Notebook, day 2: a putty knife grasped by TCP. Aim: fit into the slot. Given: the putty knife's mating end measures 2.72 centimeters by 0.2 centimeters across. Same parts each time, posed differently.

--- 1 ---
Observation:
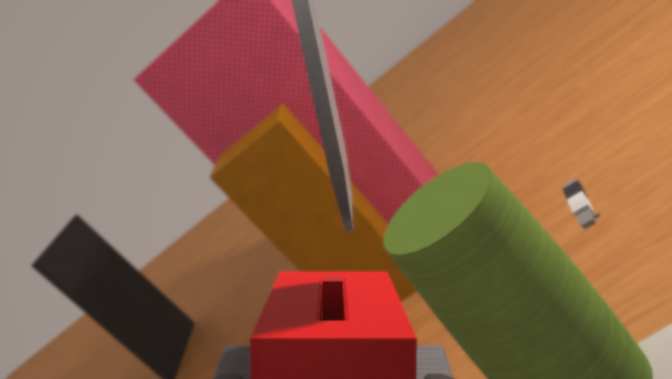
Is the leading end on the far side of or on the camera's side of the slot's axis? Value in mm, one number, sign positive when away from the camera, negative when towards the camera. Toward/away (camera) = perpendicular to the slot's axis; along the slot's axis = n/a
1.8
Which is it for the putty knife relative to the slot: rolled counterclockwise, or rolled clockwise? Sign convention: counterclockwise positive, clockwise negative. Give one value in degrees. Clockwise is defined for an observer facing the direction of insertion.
-2
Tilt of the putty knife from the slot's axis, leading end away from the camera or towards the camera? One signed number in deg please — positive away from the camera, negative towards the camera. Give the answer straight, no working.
7
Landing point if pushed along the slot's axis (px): (348, 293)
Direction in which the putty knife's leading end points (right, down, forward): [0.21, 0.95, 0.22]

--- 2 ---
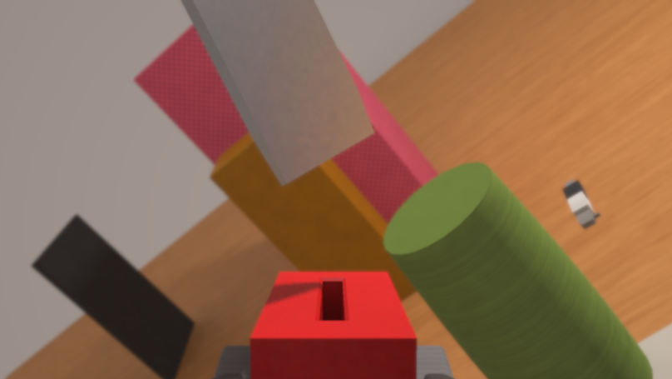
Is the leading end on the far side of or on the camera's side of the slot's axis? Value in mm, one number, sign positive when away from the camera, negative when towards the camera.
6.7
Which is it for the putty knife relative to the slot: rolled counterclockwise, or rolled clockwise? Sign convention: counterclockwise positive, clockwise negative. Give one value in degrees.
-36
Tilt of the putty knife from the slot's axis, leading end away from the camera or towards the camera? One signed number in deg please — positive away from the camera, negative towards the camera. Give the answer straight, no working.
2
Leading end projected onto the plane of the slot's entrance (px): (332, 286)
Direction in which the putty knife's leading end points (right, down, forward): [0.45, 0.88, 0.13]

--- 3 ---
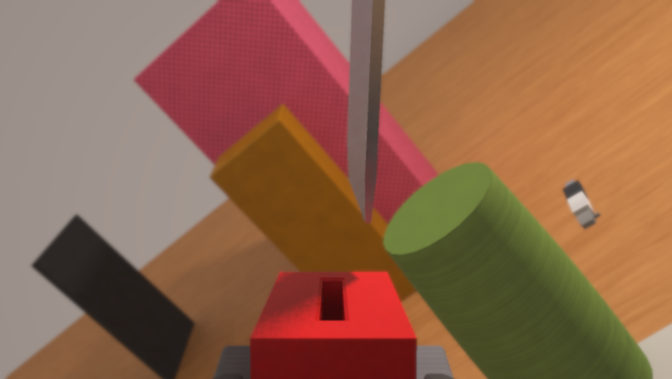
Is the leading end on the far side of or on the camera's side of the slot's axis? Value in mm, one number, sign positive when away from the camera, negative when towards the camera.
29.0
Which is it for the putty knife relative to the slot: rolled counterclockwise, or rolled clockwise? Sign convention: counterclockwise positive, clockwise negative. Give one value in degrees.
5
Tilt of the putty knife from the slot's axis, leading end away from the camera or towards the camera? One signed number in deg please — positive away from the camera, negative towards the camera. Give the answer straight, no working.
15
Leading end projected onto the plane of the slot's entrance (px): (358, 263)
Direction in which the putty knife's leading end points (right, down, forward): [-0.02, 0.93, 0.36]

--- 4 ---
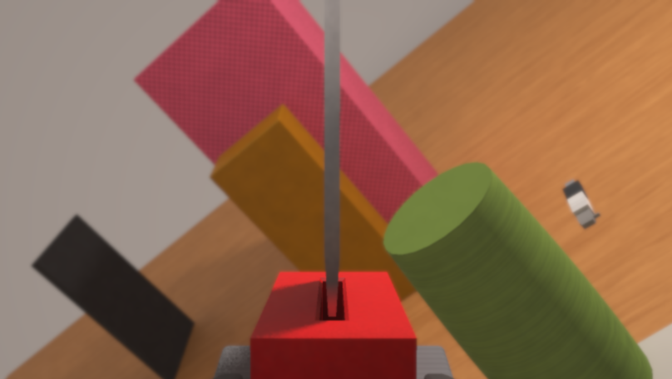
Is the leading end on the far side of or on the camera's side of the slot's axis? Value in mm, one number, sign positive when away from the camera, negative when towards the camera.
0.0
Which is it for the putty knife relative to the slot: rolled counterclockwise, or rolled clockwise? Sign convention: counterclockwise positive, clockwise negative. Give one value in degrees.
0
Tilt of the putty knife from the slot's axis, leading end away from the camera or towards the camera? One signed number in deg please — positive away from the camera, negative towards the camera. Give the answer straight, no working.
0
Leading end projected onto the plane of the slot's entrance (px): (332, 295)
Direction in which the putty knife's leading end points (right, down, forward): [0.00, 0.99, 0.11]
